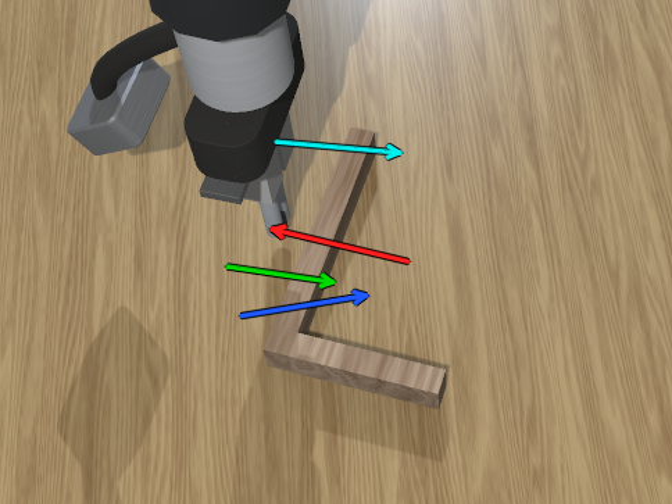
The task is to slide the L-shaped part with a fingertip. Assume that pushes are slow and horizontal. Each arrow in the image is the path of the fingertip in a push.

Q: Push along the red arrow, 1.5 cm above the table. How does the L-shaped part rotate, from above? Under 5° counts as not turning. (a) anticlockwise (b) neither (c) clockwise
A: a
